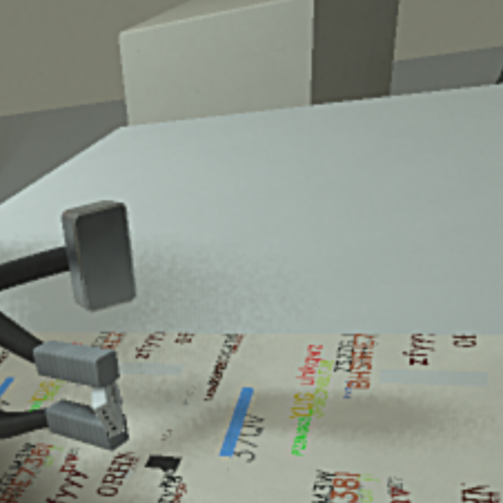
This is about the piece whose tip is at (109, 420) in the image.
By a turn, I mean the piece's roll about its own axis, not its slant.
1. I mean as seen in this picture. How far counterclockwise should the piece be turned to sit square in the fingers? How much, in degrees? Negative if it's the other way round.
-21

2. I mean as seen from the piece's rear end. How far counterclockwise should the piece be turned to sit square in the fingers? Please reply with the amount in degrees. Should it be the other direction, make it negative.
21

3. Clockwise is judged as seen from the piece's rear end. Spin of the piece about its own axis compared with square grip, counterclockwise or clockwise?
Clockwise
